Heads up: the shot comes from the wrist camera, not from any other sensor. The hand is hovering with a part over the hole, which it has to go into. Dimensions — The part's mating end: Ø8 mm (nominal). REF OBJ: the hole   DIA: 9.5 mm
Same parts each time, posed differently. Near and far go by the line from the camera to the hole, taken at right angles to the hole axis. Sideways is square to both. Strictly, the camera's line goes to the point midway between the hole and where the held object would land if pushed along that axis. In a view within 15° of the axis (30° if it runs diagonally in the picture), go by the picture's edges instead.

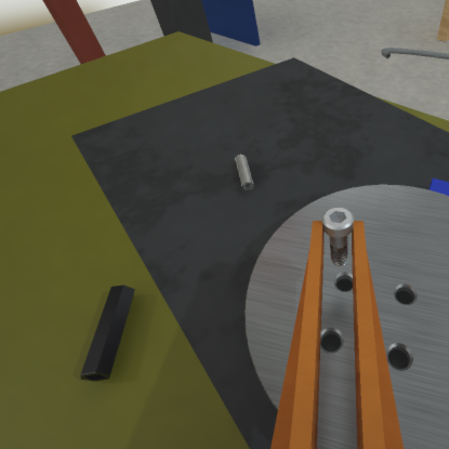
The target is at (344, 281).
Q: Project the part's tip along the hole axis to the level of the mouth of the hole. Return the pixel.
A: (339, 285)
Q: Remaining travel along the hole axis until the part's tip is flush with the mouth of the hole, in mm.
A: 22.9 mm

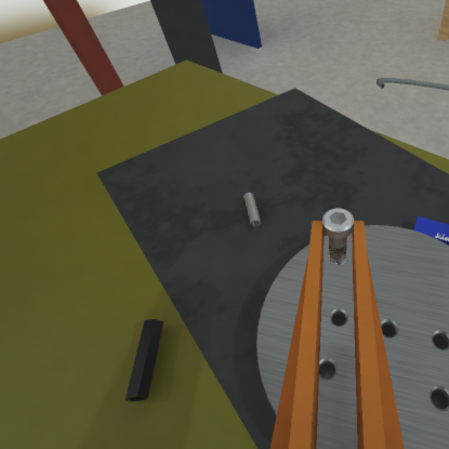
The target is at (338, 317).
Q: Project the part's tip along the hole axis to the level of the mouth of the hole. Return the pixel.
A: (338, 317)
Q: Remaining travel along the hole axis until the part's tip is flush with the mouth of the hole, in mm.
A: 65.5 mm

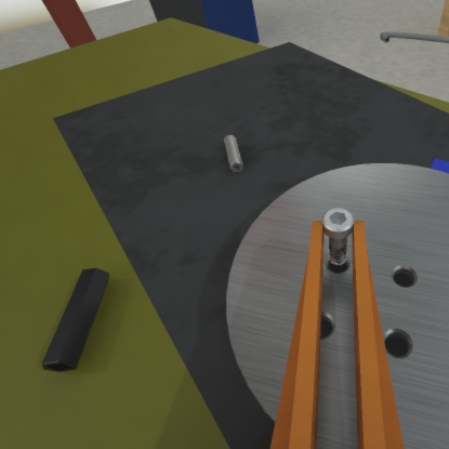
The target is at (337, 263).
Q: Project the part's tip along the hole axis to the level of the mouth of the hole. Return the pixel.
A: (337, 263)
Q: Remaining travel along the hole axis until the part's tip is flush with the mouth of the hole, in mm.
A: 3.9 mm

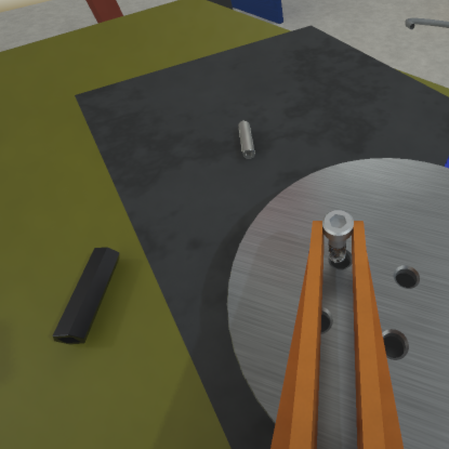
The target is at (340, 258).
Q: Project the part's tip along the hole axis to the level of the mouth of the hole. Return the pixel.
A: (337, 257)
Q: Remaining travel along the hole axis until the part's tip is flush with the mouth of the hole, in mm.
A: 1.8 mm

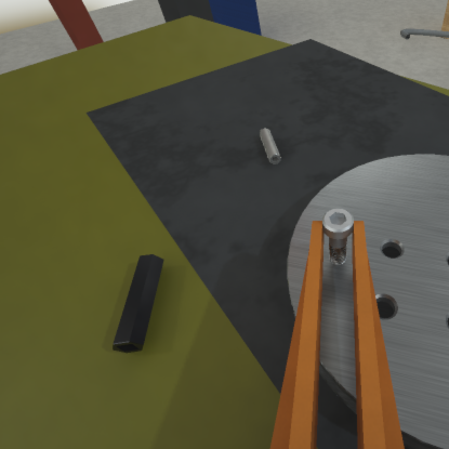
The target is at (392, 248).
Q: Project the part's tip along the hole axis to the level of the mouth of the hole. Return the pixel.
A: (337, 261)
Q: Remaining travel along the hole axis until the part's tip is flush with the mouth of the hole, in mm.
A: 3.2 mm

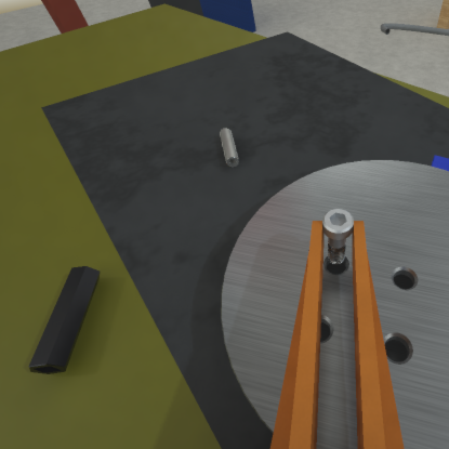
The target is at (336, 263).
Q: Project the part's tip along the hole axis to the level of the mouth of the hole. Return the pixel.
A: (336, 258)
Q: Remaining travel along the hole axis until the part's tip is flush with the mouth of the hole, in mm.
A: 0.7 mm

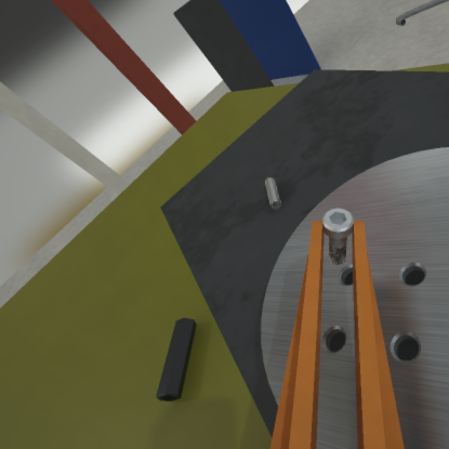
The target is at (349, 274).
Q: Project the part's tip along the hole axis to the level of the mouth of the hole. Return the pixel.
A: (348, 271)
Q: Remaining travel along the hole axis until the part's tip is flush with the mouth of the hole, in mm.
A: 12.4 mm

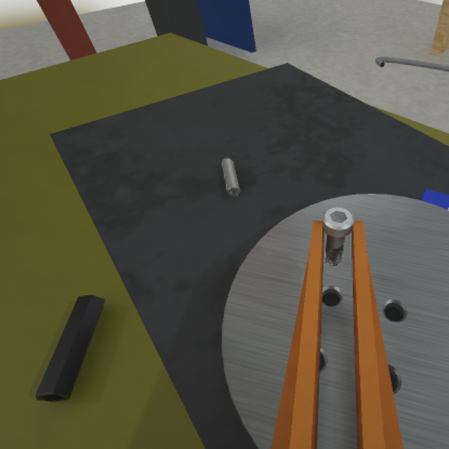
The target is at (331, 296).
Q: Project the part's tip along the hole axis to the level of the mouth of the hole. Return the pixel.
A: (332, 282)
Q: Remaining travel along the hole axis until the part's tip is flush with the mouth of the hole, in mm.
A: 19.2 mm
